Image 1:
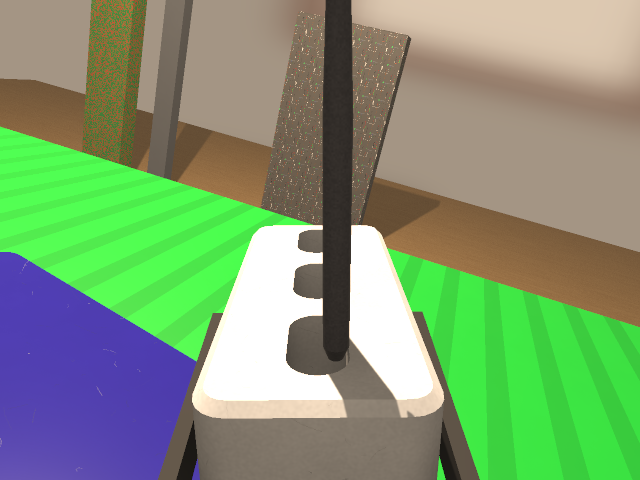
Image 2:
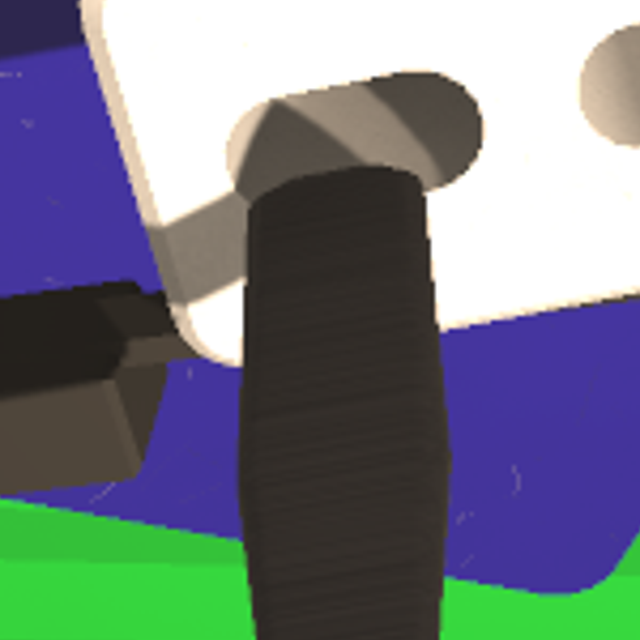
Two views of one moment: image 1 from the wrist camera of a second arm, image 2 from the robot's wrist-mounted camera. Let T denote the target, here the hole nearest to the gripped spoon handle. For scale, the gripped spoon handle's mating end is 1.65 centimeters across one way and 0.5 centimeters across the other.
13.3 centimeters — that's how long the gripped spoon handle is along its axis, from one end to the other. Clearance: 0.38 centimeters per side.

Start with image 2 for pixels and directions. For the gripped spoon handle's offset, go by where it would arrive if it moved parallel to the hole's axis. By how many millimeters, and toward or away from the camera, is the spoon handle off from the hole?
4.0 mm away from the camera.

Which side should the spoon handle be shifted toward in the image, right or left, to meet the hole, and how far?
Right, 1.9 mm

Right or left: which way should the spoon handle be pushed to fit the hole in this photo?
It should be pushed to the right.
